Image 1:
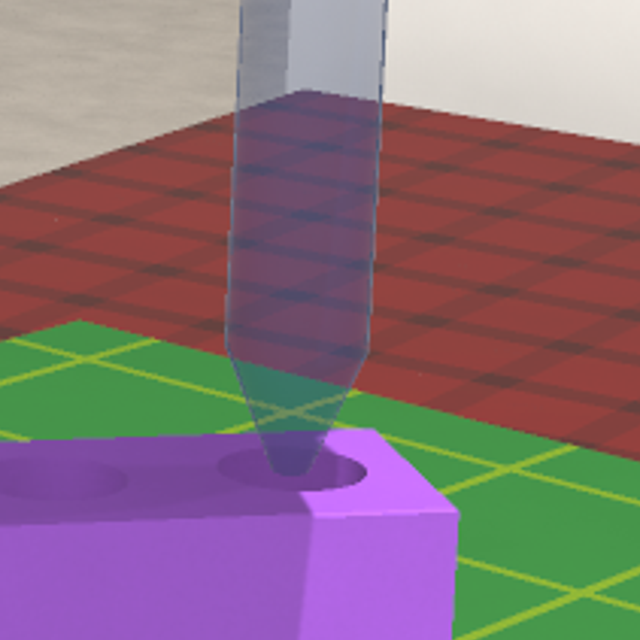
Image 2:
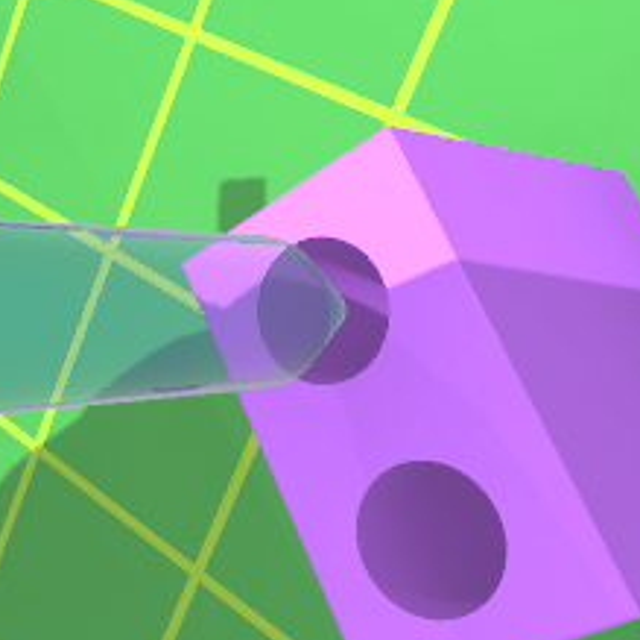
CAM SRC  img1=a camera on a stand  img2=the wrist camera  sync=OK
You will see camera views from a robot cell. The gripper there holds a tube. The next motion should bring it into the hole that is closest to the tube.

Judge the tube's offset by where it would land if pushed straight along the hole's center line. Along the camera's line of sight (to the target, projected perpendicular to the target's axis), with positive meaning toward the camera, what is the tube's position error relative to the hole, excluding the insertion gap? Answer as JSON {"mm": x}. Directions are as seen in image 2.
{"mm": 1}
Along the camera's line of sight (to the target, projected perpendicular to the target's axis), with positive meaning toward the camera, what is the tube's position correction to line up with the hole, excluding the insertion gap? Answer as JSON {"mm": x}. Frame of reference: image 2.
{"mm": -1}
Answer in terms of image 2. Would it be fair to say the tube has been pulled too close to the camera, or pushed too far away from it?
pulled
